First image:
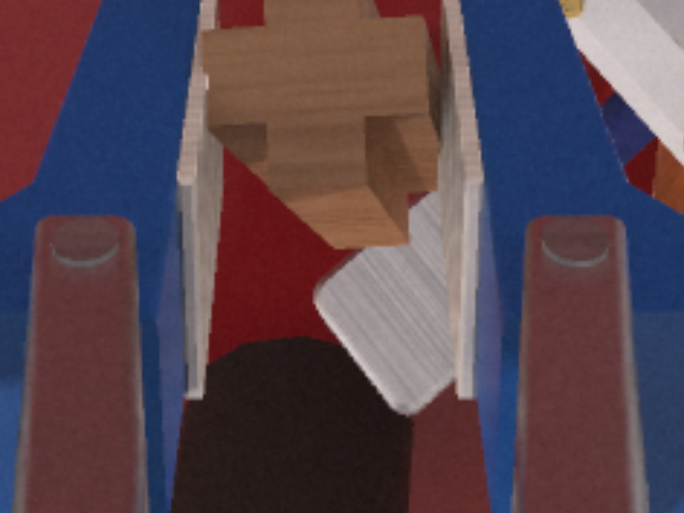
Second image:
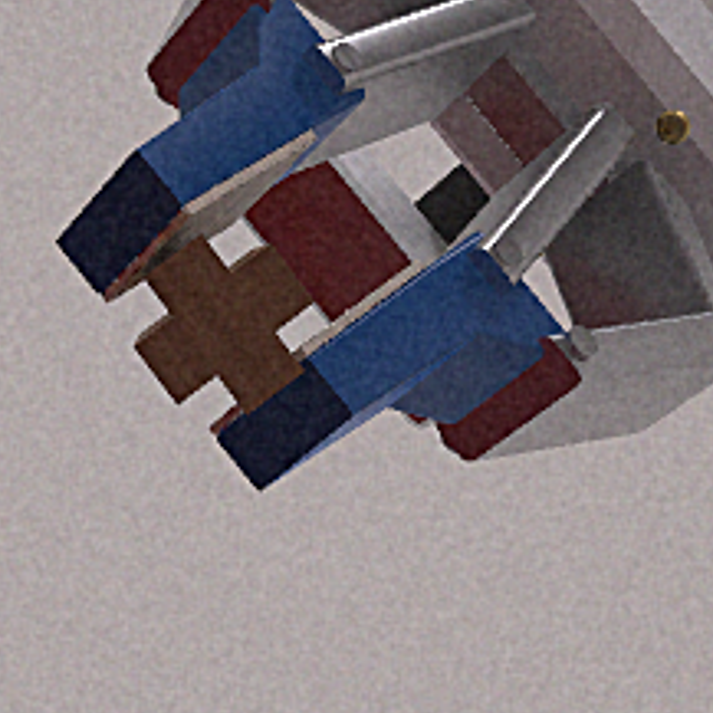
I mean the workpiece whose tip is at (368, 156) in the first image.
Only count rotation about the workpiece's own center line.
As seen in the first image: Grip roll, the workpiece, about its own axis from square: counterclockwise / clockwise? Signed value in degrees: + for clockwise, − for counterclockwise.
-2
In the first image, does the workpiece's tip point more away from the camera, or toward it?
away
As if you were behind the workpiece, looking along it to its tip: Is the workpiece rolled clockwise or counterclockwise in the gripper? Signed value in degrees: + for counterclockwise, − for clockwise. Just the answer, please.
2
